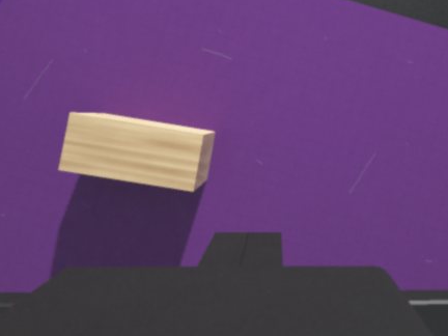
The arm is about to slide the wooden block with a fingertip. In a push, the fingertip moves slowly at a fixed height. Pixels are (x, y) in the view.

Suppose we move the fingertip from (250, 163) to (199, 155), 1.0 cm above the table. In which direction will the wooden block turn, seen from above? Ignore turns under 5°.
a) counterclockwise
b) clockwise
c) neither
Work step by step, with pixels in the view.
In the view, it goes mostly left.
The center of mass is at (144, 149). Projected to the push's height, it's at (151, 147).
The push's line passes through the center of mass.
Pushing left, through the center of mass, slides it with almost no turn.
Answer: c
